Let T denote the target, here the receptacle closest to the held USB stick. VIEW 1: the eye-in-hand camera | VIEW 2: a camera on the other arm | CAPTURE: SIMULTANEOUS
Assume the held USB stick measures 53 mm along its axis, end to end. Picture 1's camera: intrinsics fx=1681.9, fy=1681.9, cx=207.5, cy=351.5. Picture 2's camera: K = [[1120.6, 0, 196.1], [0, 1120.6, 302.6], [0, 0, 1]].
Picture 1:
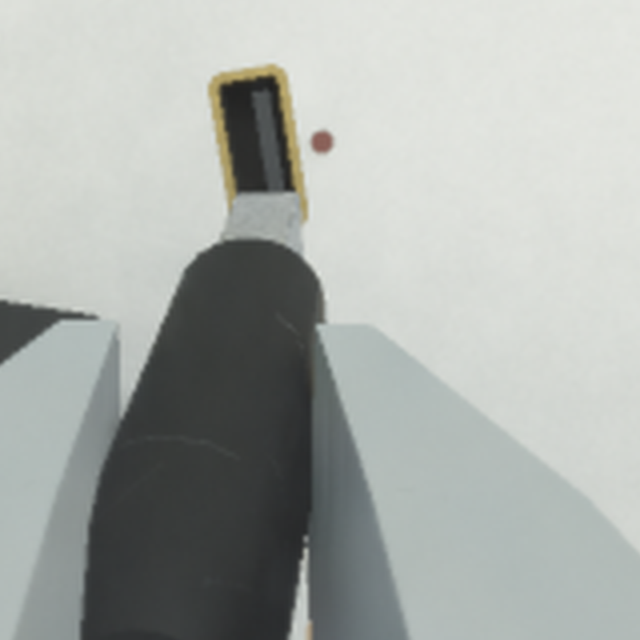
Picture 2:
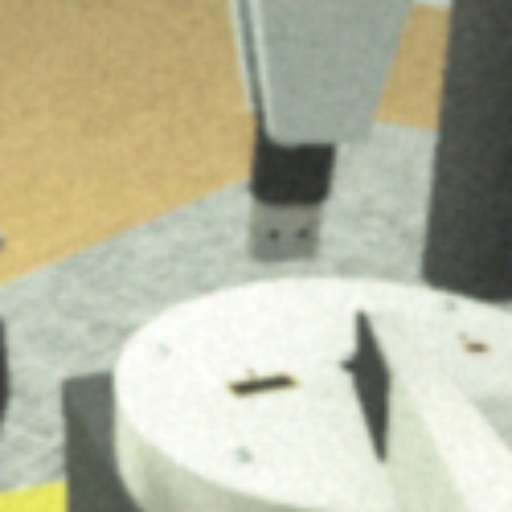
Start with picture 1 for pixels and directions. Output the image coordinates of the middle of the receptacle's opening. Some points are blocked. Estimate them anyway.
(259, 151)

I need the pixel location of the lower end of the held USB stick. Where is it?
(273, 274)

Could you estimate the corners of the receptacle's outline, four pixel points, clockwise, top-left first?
(216, 83), (277, 73), (300, 218), (241, 227)

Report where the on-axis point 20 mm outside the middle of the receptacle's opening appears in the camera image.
(262, 220)

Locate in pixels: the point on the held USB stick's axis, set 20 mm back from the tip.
(239, 395)

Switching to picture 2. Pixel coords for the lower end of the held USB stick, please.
(280, 256)

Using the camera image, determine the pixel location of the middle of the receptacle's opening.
(262, 385)

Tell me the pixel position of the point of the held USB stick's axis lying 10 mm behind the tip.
(287, 205)

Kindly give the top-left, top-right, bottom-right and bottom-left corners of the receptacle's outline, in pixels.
(226, 384), (287, 373), (299, 385), (237, 396)

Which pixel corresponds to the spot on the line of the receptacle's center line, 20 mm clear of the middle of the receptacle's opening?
(267, 286)

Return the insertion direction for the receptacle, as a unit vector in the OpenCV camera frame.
[-0.02, 0.91, 0.41]

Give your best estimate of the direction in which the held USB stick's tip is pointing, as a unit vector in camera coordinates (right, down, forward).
[-0.08, 0.86, 0.51]

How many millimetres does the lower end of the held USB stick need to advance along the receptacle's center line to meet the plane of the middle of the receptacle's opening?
25.3 mm

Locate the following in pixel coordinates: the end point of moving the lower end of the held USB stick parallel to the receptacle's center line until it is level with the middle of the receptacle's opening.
(273, 382)

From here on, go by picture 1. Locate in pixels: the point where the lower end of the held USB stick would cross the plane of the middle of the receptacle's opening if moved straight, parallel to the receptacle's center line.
(266, 178)

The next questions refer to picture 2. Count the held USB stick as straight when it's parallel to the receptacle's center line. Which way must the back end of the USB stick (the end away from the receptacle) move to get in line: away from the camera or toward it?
Away from the camera

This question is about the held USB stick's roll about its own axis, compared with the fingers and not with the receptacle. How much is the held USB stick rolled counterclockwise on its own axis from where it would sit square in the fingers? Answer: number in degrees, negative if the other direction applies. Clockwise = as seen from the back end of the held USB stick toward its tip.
+5

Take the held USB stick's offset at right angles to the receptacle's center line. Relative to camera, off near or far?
Far

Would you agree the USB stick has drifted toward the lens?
No

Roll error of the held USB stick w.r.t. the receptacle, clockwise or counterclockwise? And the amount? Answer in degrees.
5° clockwise

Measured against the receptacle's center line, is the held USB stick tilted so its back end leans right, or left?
right

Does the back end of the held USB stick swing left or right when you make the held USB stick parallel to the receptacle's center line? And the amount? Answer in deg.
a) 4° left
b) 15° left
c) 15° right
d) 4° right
a

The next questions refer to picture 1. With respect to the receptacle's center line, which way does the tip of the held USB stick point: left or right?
right
